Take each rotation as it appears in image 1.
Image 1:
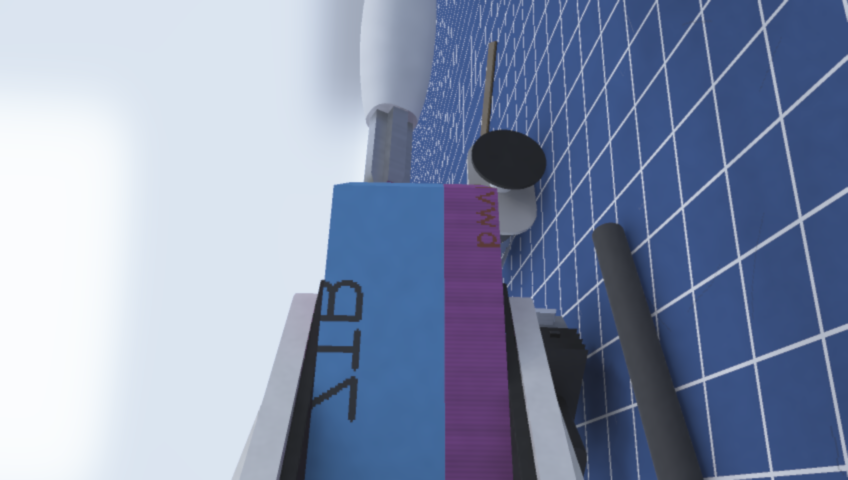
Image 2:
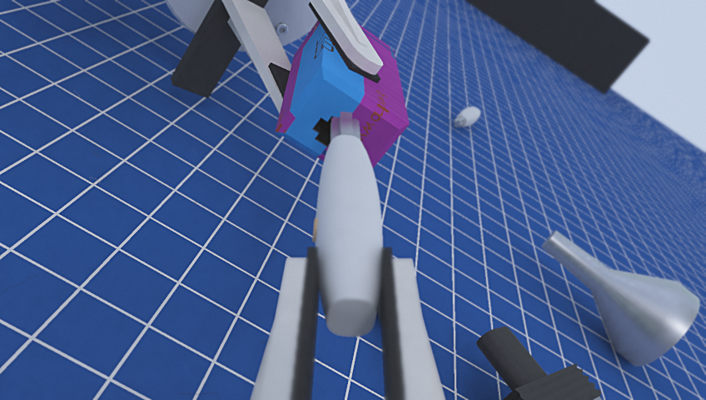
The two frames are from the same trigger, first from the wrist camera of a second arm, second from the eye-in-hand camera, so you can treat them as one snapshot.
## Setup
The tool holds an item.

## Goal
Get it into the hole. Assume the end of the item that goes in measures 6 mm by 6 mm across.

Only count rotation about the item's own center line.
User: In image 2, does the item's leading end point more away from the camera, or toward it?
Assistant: Away
